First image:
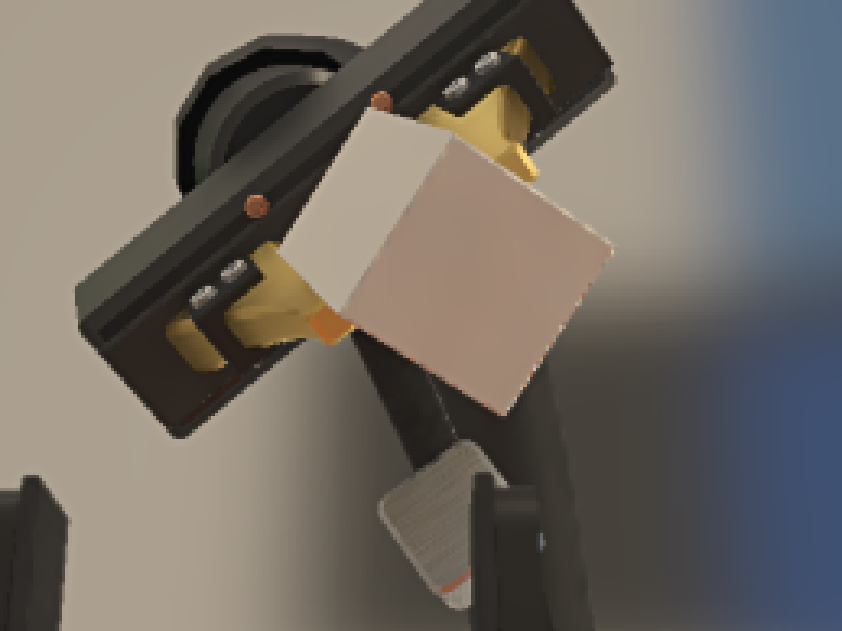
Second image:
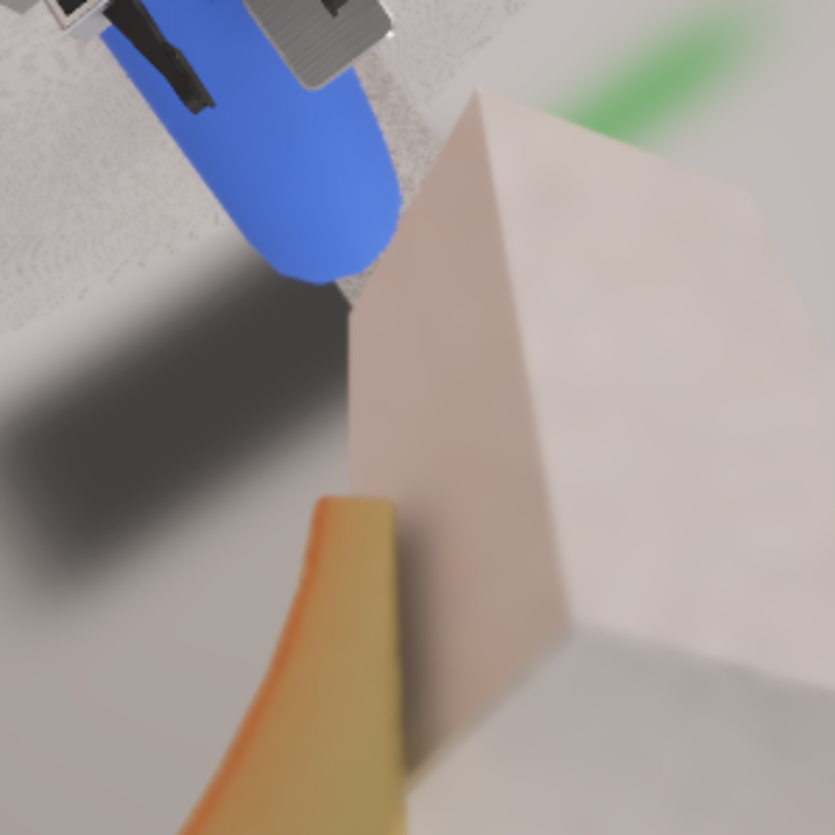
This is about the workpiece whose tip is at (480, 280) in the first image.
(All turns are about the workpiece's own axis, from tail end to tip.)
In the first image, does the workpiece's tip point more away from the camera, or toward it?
Toward
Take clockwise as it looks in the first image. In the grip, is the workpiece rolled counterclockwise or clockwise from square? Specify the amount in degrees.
Counterclockwise, 19 degrees
